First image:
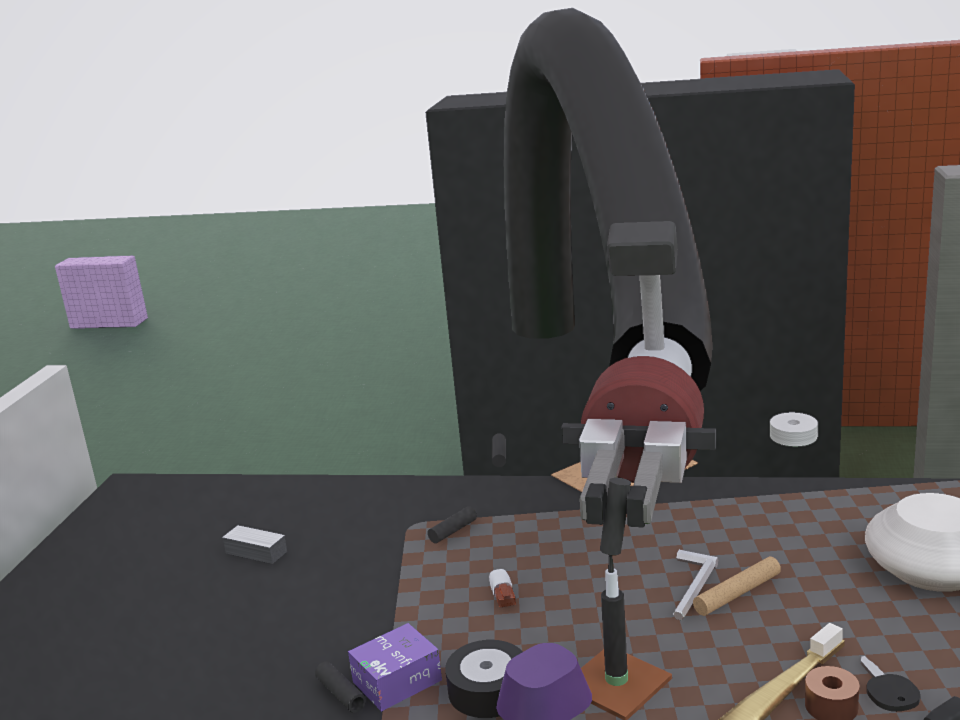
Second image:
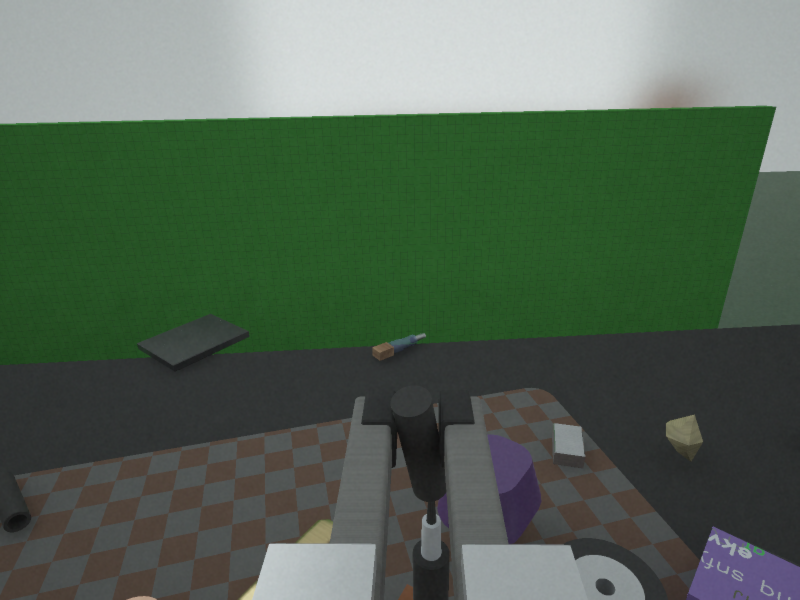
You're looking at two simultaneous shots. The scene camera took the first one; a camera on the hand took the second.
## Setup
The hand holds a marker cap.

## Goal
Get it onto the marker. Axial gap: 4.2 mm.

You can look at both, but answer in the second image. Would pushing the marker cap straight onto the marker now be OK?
No. Swing the marker cap's upper end 7.9° to the right and 11.6° away from the viewer, pivoting on its leading end. Shift the marker cap 1 mm toward the viewer. Then slide it straight on.
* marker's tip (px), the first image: (610, 556)
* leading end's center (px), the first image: (610, 551)
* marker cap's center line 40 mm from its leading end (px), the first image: (619, 485)
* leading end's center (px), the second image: (430, 486)
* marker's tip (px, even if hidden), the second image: (431, 498)
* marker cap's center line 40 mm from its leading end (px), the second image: (412, 406)
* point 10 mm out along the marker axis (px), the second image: (431, 476)
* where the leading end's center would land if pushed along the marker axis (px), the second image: (430, 495)
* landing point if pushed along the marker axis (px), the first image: (610, 557)
